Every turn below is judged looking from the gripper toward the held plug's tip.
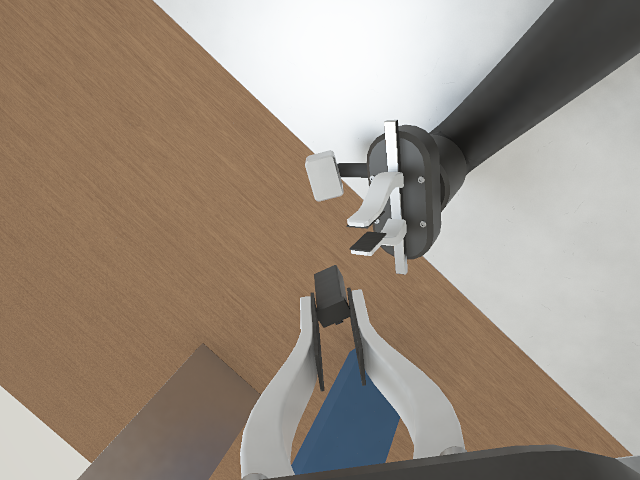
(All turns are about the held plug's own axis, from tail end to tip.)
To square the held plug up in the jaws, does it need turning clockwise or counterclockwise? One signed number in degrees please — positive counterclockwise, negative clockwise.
-19
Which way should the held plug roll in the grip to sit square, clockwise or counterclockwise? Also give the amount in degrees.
19° clockwise
